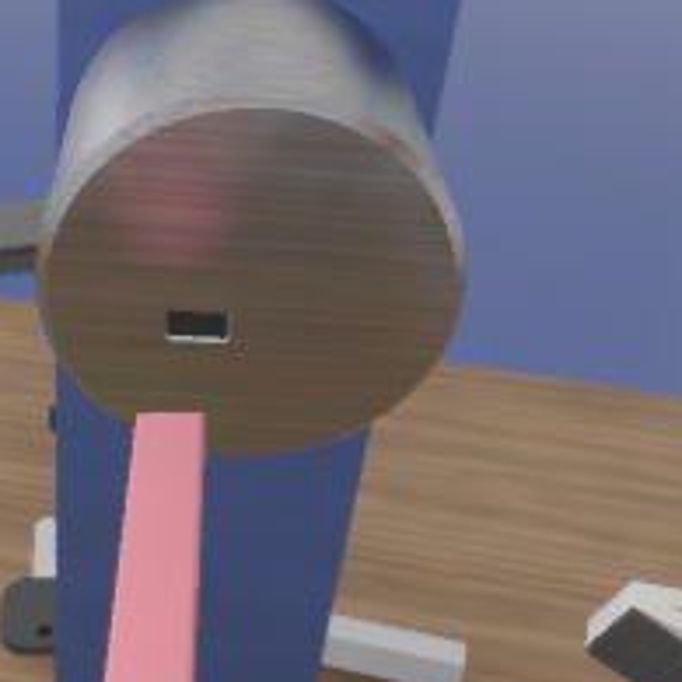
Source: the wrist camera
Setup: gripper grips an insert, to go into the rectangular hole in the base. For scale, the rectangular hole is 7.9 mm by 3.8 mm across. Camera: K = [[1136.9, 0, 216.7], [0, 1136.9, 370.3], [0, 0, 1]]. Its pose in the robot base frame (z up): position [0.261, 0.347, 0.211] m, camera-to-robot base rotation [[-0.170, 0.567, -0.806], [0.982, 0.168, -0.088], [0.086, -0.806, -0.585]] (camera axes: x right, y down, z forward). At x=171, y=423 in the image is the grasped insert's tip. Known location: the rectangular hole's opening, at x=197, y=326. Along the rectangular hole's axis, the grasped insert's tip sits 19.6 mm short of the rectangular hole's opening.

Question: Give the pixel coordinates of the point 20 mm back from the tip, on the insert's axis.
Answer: x=160, y=551

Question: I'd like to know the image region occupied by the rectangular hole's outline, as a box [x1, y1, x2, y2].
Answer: [165, 312, 229, 340]

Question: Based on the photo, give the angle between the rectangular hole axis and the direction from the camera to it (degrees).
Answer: 34

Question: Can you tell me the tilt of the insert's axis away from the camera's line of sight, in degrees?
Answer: 40

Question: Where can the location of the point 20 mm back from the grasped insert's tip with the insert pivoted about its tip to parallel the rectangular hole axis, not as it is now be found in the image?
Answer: x=165, y=549

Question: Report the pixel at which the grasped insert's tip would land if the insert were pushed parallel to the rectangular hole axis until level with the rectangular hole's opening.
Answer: x=175, y=327

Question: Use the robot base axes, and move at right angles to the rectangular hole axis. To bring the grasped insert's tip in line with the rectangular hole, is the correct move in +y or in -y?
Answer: +y

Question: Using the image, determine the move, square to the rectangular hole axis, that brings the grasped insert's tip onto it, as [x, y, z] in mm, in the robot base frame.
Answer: [-0.5, 2.8, 0.3]

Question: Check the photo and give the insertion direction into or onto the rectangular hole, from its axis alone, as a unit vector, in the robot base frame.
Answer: [-0.98, -0.18, 0.00]

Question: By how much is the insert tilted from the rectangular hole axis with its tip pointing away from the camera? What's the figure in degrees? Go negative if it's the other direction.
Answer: -1

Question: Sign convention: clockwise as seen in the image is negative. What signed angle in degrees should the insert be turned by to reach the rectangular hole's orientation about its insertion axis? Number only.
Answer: -8
